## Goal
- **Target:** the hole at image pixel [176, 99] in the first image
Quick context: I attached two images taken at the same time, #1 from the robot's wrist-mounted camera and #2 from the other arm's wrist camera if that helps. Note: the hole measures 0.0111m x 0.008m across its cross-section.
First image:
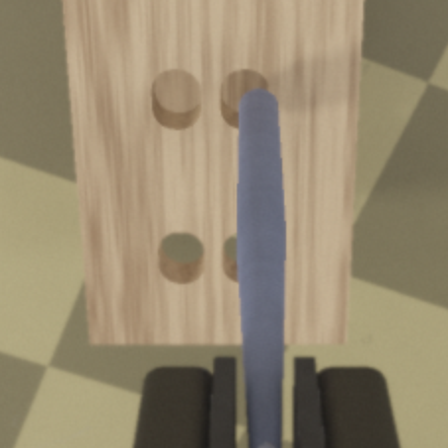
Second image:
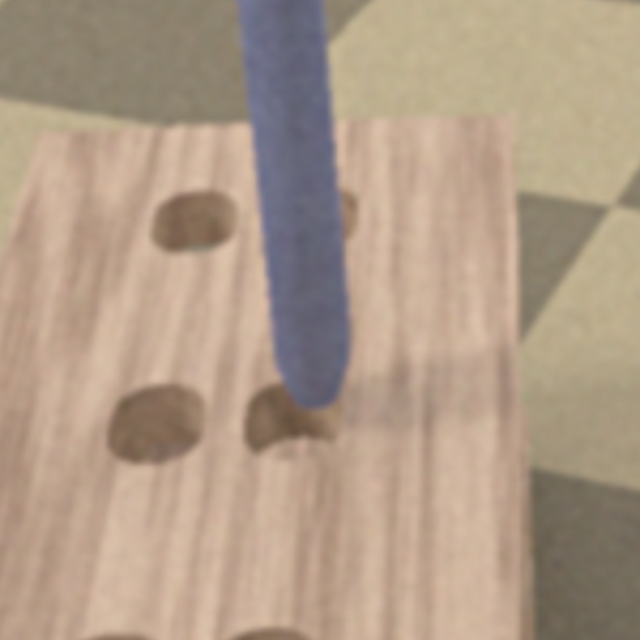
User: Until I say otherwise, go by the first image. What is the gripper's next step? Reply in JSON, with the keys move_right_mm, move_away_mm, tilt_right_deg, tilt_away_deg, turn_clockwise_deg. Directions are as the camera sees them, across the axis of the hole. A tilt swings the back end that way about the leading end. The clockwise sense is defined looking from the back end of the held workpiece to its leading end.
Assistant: {"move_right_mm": -13.2, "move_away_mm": 1.5, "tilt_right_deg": 0, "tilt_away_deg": 0, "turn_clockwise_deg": 0}
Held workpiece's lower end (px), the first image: (258, 103)
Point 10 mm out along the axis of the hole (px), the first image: (171, 129)
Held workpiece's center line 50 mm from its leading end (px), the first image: (262, 307)
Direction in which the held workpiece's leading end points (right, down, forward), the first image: [0.00, -0.39, 0.92]
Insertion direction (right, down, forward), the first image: [0.00, -0.39, 0.92]
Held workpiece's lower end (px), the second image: (317, 389)
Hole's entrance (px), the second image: (157, 423)
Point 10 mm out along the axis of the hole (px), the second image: (144, 322)
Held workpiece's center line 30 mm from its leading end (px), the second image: (287, 68)
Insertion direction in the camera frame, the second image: [0.04, 0.88, 0.48]
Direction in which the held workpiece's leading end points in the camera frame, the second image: [0.04, 0.88, 0.48]
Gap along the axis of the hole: 2.4 mm
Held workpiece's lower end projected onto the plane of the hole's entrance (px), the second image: (319, 413)
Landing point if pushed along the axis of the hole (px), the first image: (258, 96)

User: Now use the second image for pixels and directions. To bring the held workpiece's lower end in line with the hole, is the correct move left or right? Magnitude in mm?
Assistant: Left, 13.2 mm

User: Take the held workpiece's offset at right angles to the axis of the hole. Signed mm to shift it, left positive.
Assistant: 13.2 mm

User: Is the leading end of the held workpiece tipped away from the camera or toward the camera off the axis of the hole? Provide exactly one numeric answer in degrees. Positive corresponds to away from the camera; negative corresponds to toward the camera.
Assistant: 0
